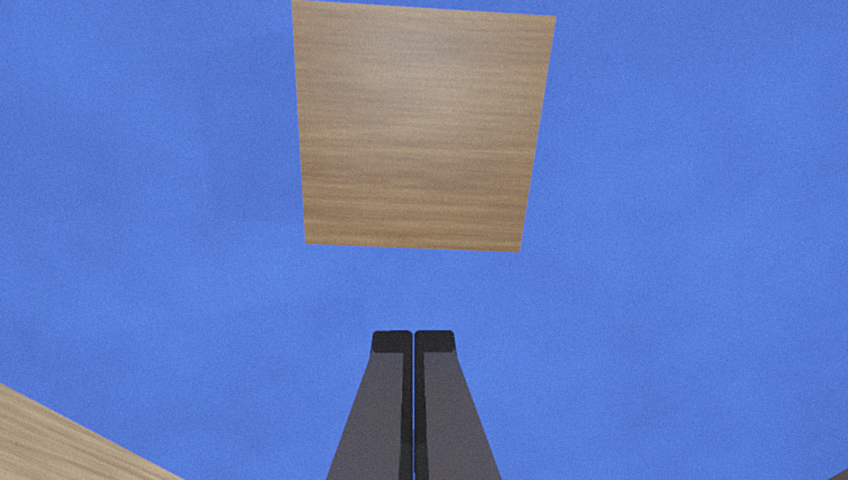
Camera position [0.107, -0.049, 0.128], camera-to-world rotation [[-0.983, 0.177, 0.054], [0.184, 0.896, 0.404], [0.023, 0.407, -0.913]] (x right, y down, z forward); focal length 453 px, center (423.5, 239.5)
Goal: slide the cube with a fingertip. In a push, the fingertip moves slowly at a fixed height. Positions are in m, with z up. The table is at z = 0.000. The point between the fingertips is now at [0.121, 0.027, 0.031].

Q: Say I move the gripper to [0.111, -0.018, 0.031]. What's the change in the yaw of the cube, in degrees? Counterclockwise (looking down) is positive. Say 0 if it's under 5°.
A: 0

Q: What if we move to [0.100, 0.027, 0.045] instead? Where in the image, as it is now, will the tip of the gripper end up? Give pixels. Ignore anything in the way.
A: [502, 379]

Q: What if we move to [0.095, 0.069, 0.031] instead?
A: [528, 453]
